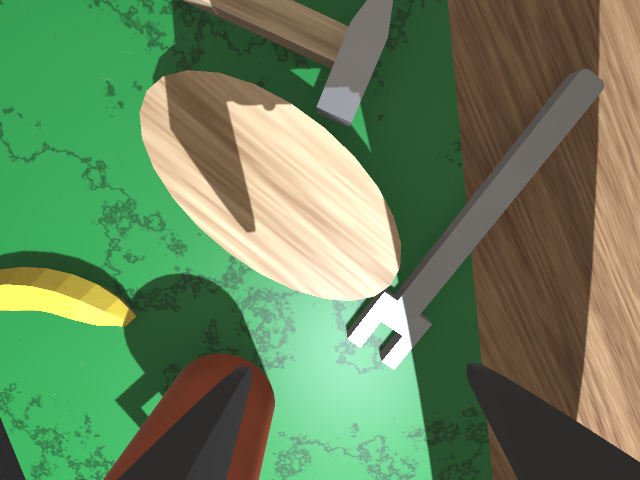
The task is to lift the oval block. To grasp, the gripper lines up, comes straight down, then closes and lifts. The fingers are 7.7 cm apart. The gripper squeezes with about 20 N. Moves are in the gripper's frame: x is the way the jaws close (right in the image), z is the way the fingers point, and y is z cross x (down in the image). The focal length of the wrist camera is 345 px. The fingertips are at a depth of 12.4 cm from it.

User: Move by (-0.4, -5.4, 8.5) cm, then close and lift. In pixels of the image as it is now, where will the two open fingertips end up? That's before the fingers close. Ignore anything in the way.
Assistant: (269, 202) and (404, 198)

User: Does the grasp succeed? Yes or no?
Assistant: No

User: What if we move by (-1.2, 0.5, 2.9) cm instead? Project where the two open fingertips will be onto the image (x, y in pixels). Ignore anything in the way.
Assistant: (239, 346) and (412, 344)

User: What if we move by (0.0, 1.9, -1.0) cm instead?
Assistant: (248, 439) and (475, 437)

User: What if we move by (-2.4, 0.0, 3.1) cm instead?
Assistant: (213, 332) and (384, 330)

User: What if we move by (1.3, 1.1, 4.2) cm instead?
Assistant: (297, 342) and (456, 340)
